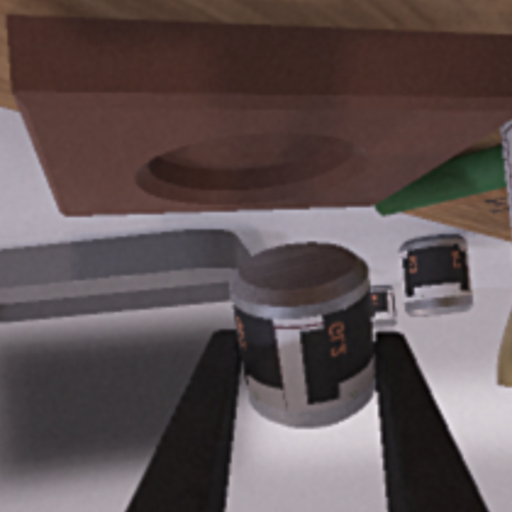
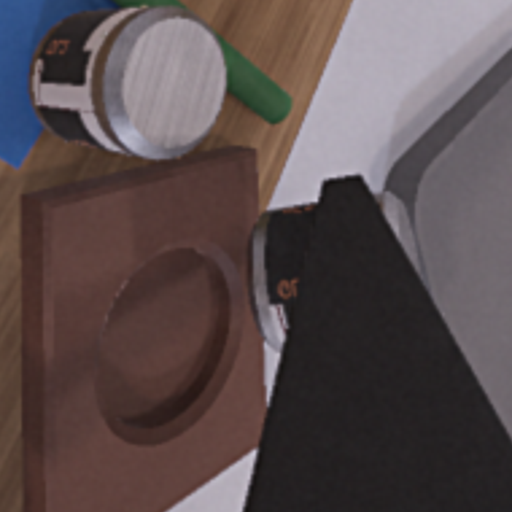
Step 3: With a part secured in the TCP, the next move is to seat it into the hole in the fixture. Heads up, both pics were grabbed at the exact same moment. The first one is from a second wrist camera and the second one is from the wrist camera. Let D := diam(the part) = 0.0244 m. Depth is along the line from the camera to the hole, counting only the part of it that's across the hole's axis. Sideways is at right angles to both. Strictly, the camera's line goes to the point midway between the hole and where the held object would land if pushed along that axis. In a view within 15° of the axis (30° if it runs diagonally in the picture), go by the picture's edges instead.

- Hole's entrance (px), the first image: (252, 175)
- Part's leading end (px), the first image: (297, 264)
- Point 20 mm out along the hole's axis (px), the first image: (263, 307)
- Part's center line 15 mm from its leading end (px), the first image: (305, 339)
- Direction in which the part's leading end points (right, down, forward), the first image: [-0.13, -0.87, -0.47]
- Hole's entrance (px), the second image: (176, 337)
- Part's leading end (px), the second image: (265, 279)
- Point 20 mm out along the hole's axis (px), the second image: (251, 373)
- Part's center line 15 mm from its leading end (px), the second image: (342, 269)
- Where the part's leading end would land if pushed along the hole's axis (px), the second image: (222, 265)
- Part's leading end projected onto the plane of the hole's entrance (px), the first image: (290, 195)

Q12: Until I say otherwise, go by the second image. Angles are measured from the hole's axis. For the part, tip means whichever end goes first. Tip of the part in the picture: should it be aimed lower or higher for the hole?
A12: higher

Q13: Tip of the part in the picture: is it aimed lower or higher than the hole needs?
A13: lower

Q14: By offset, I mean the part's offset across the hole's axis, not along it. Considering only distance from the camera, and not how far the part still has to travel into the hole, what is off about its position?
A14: It is too far from the camera

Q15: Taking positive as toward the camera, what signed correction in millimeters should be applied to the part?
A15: +5 mm

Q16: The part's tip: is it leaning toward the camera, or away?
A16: toward

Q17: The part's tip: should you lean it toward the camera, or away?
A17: away

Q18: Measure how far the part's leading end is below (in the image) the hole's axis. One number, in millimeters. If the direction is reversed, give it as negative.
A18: -14

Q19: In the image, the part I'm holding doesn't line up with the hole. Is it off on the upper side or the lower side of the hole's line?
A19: upper

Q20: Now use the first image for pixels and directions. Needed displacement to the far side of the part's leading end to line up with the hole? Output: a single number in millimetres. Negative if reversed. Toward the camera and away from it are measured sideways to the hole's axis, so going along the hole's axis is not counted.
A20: -14

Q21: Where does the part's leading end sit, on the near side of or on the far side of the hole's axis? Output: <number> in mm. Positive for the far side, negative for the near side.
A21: 14
